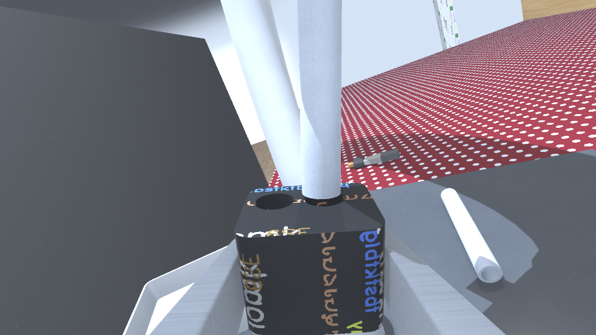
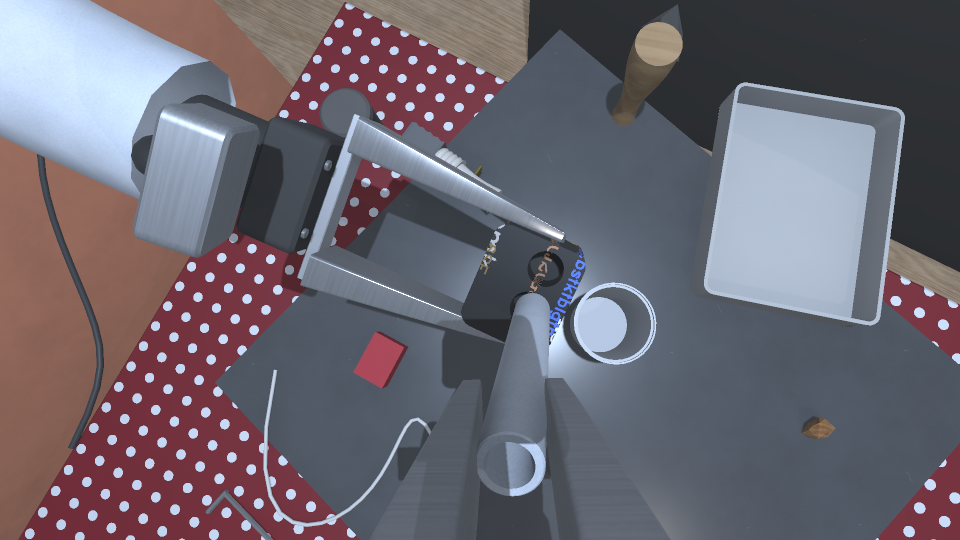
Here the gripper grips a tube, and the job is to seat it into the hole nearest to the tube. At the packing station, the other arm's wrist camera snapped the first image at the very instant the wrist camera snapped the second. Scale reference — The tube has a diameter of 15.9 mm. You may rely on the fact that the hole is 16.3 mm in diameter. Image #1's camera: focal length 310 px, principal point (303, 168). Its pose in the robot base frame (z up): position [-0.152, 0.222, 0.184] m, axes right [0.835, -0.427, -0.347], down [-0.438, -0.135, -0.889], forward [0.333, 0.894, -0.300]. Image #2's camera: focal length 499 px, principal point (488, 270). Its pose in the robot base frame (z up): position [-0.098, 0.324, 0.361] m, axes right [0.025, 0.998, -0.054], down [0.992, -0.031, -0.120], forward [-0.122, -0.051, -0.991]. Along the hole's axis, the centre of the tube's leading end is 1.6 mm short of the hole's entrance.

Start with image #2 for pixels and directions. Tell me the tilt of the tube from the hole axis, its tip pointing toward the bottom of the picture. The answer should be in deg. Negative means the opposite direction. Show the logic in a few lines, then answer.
Tip at (532, 310)
50 mm back along its center line: (526, 349)
If it were straight, that would be at (521, 341)
The difference has a component of 7.7 px toward the bottom of the picture
At about 2.71 px/mm, that's 7.7 / 2.71 = 2.8 mm
Its back end leans asin(2.8 / 50) = 3° that way, so its tip points toward the top of the picture
Answer: -3
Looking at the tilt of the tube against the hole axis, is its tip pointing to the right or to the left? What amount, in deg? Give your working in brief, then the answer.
Tip at (532, 310)
50 mm back along its center line: (526, 349)
If it were straight, that would be at (521, 341)
The difference has a component of 4.7 px to the right
At about 2.8 px/mm, that's 4.7 / 2.8 = 1.7 mm
Its back end leans asin(1.7 / 50) = 2° that way, so its tip points to the left
Answer: Left, 2°
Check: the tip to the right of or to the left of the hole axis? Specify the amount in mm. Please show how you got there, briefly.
Tip at (532, 310), hole at (527, 309)
Gap along the axis ≈ 1.6 mm
Pushed straight in, it lands at (532, 309)
Its miss has a component of 5.3 px to the right
Scale that way ≈ 2.19 px/mm
Offset = 5.3 / 2.19 = 2.4 mm
Answer: Right, 2.4 mm
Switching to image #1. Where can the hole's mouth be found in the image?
(324, 198)
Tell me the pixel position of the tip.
(321, 192)
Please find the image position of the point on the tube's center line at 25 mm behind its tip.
(320, 132)
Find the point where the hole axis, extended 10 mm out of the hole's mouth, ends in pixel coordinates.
(323, 174)
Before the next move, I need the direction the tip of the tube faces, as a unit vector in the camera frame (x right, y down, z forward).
[0.02, 0.97, 0.25]
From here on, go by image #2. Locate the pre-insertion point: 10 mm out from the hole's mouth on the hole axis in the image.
(525, 314)
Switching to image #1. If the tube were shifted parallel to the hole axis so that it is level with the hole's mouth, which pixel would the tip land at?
(321, 196)
